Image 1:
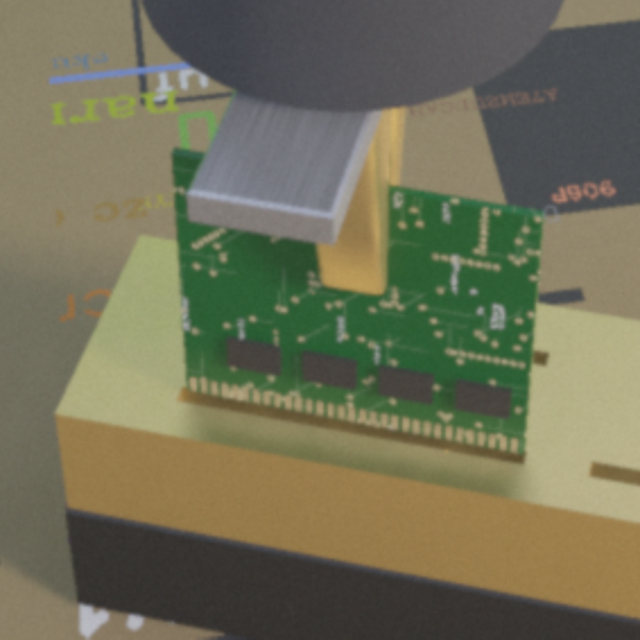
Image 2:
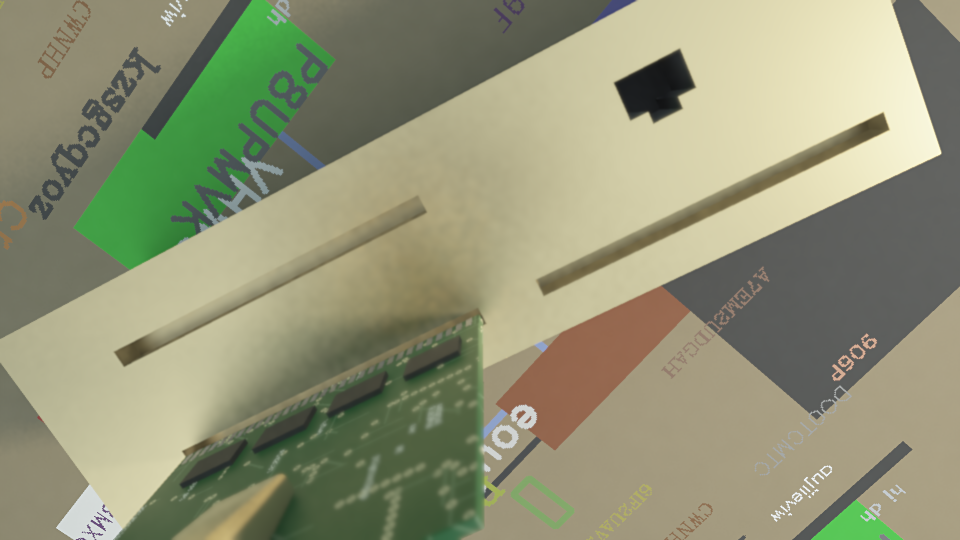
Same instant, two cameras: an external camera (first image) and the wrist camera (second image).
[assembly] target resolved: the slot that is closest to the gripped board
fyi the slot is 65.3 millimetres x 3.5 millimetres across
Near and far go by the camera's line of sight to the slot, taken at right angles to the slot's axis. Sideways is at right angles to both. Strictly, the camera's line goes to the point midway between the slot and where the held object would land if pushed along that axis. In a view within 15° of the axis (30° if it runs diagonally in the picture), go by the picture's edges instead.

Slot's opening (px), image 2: (329, 389)
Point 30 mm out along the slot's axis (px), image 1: (348, 311)
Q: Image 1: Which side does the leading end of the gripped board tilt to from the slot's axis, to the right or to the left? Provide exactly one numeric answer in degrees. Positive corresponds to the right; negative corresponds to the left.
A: -1
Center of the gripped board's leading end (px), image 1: (354, 419)
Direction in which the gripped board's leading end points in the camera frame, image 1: [-0.04, 0.83, 0.56]
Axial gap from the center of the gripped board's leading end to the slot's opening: 0.002 m
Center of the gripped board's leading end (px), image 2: (330, 390)
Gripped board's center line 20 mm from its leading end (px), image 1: (354, 344)
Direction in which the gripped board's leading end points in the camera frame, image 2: [0.00, -0.24, 0.97]
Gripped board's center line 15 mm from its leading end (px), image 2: (309, 428)
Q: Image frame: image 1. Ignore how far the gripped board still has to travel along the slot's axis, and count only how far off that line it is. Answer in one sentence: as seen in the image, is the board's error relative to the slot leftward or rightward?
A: Its error is rightward.
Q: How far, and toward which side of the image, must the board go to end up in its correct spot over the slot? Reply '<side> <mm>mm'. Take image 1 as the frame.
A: left 1mm
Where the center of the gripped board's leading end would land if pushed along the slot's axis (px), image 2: (332, 386)
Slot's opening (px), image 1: (350, 424)
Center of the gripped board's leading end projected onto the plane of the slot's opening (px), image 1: (354, 425)
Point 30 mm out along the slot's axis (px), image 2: (278, 477)
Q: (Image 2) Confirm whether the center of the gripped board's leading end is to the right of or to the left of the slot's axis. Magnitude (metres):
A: 0.000 m
